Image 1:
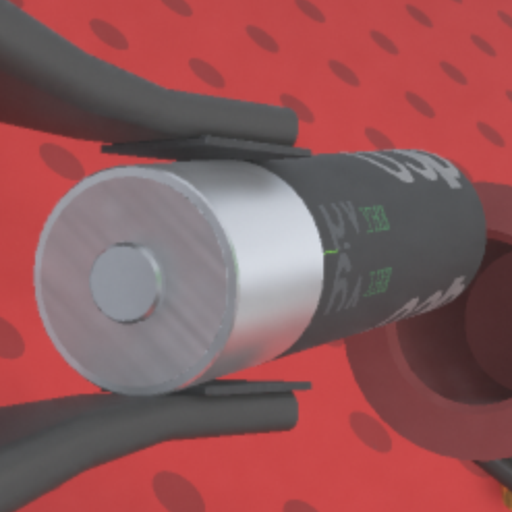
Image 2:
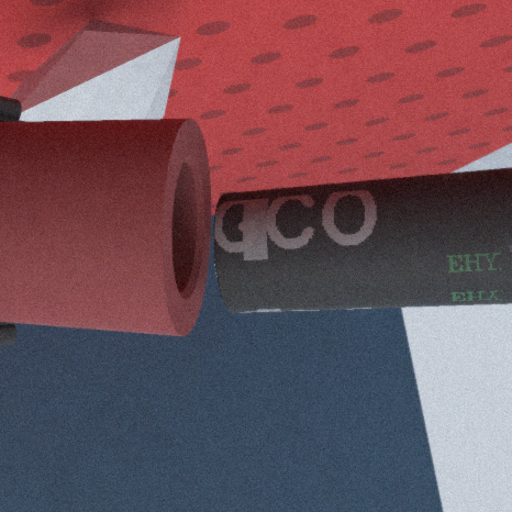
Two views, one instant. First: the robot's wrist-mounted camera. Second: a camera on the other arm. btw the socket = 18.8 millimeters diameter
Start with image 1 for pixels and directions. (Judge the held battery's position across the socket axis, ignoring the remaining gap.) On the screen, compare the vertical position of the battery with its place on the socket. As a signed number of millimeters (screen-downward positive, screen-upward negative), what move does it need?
+9 mm
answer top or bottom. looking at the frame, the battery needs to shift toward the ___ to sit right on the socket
bottom
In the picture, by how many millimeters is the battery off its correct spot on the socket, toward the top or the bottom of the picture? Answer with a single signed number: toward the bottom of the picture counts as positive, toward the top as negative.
-9 mm
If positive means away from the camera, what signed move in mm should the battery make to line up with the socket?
-7 mm
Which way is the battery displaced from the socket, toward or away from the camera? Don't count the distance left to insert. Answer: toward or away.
away
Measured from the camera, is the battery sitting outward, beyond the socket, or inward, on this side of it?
Outward
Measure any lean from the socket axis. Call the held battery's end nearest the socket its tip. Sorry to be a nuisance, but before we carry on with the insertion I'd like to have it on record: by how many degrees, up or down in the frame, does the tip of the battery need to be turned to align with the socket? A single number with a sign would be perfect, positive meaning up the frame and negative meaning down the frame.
-6°
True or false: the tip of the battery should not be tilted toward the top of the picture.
True
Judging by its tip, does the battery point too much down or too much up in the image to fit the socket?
up
